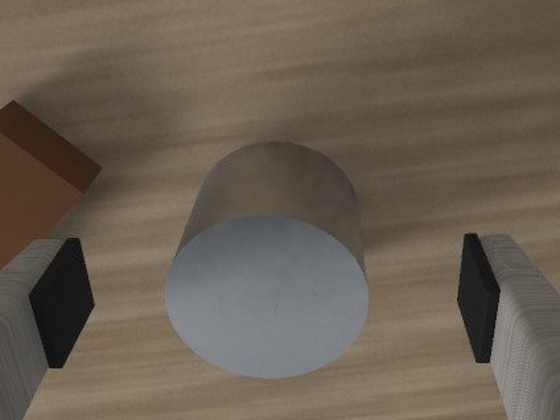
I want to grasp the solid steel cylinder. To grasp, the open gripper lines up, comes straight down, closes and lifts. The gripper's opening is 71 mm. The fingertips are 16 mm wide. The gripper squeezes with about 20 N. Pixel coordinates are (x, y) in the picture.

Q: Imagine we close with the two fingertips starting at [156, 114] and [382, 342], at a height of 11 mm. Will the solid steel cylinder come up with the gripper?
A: Yes
